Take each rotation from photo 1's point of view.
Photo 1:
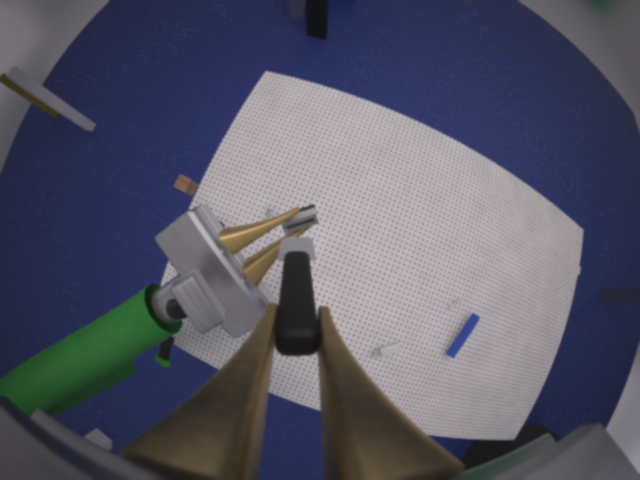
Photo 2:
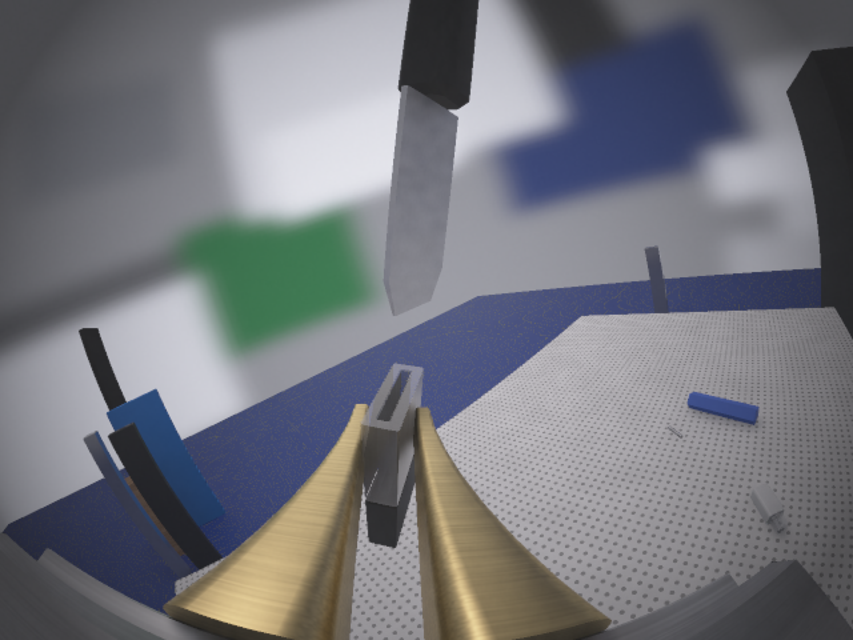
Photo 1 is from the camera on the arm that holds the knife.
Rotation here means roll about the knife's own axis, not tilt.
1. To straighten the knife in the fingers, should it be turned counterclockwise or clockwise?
Clockwise
